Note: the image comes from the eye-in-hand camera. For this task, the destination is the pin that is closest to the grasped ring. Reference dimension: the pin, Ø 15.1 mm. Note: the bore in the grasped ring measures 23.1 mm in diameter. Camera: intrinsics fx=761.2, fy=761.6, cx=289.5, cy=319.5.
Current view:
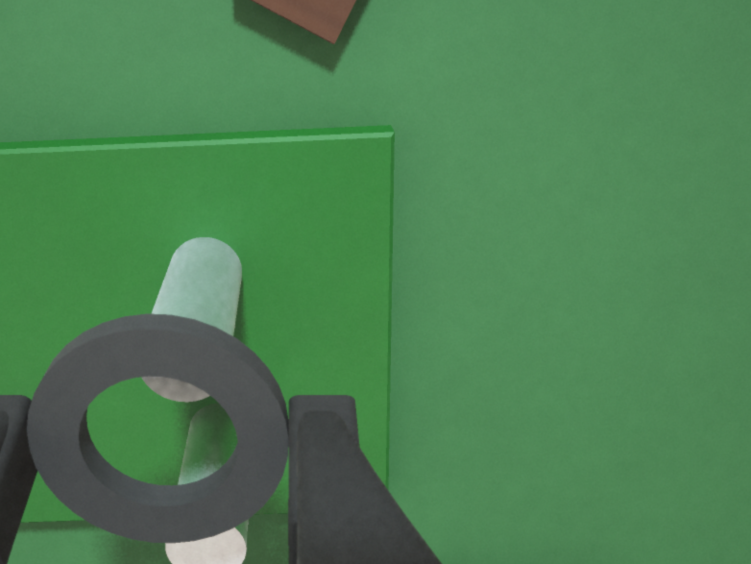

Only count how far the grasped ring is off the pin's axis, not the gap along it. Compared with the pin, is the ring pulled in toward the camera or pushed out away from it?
Pushed out

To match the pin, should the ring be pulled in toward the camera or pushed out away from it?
Pulled in

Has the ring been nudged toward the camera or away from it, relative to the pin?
Away from it
